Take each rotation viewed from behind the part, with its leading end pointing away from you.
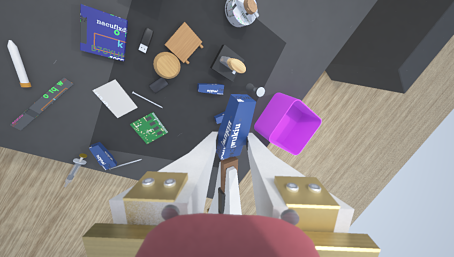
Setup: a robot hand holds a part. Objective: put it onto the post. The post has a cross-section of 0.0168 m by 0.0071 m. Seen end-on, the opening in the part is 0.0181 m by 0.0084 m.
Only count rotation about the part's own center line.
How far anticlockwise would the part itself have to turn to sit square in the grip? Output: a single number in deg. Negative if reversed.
-29.7
